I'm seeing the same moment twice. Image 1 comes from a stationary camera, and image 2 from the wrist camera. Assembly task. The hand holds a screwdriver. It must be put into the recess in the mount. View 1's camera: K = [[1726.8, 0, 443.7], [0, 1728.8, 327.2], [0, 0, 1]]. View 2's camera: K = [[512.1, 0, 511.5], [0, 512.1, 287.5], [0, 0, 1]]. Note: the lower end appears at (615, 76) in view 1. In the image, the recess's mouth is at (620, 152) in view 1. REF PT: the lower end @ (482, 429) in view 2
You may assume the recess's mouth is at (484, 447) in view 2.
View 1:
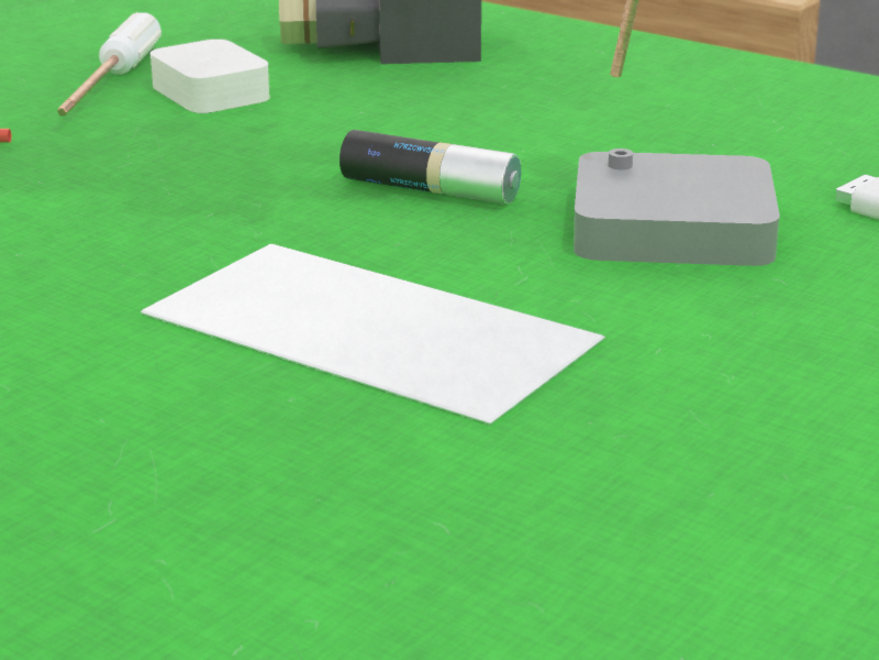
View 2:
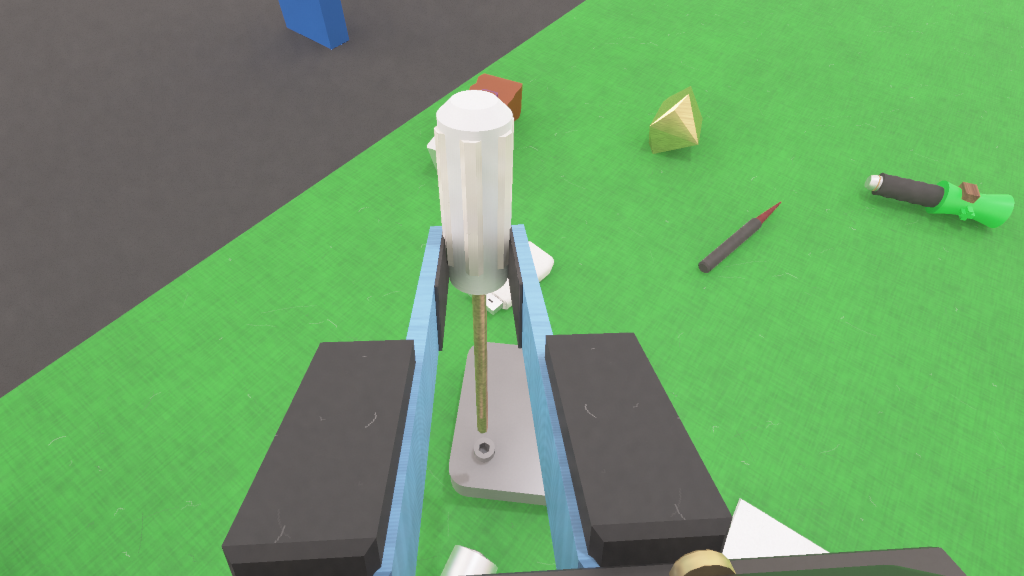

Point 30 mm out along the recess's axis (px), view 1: (624, 70)
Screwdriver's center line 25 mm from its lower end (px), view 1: (631, 5)
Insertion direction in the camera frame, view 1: [0.01, 0.90, 0.43]
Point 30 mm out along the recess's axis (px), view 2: (483, 419)
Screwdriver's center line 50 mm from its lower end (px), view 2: (480, 337)
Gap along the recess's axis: 28 mm
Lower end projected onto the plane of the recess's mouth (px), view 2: (483, 455)
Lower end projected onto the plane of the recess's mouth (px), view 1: (612, 152)

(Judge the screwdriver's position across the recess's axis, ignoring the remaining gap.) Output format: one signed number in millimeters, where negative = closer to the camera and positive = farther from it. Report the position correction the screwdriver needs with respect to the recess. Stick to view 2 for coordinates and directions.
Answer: 3

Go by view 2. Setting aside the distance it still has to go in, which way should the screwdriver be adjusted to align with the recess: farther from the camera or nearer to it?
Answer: Farther

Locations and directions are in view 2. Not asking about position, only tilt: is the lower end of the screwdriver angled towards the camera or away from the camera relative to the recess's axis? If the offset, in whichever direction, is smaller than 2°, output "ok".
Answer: Towards

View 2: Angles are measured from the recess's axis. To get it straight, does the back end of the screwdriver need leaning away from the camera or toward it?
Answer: Toward the camera

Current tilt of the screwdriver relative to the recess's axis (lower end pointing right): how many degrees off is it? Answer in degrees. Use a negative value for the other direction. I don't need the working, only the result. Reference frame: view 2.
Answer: 0.0

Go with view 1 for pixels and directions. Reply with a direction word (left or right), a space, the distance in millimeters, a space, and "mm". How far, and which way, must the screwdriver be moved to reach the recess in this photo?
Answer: right 3 mm

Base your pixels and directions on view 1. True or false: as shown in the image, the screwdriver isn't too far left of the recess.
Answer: False

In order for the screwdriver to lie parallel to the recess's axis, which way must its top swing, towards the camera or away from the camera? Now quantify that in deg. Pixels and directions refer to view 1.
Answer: Towards, 1.6°

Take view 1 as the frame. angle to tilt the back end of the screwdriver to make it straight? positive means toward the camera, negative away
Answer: +1.6°

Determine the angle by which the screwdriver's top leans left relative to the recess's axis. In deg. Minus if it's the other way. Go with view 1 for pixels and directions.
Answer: -10.4
